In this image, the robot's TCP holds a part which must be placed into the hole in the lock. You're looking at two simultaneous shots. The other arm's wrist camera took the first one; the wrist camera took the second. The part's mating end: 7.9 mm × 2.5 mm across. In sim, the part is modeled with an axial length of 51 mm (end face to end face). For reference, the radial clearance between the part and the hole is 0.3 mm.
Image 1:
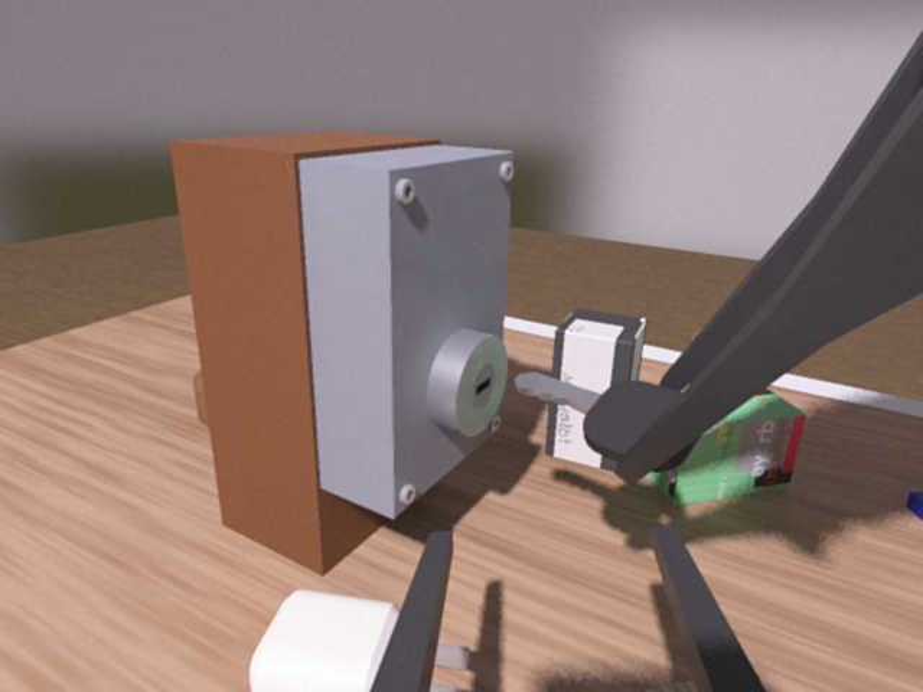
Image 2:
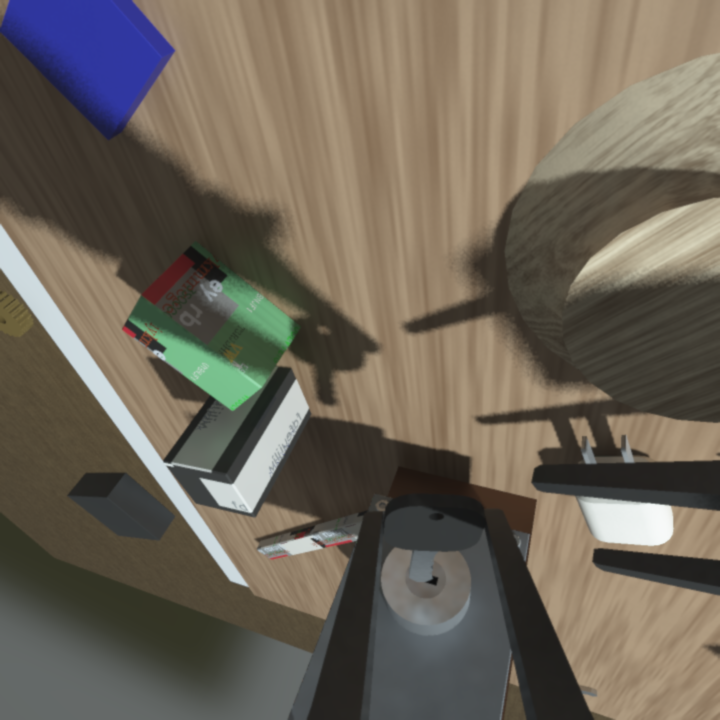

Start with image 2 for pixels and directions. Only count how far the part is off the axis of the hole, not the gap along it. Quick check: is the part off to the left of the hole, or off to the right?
It's off to the left.
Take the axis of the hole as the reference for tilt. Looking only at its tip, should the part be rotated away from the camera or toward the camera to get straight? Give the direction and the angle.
Toward the camera, 2°
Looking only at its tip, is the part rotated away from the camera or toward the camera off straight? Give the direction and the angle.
Away from the camera, 2°
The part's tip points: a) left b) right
a
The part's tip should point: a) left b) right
b
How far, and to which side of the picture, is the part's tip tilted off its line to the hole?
7° to the left
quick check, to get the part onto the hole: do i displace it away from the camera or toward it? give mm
away from the camera, 5 mm
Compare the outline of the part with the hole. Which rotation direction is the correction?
Clockwise
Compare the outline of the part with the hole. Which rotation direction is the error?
Counterclockwise
